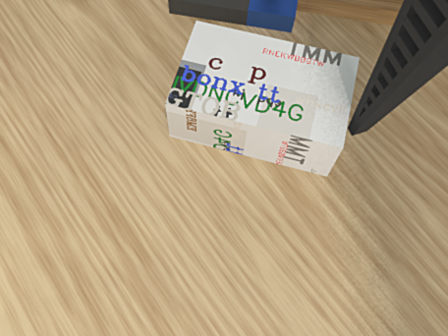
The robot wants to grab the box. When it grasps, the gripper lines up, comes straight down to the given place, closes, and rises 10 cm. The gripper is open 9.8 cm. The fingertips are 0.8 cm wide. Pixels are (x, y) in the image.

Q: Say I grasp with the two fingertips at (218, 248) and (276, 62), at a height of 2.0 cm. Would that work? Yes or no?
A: No
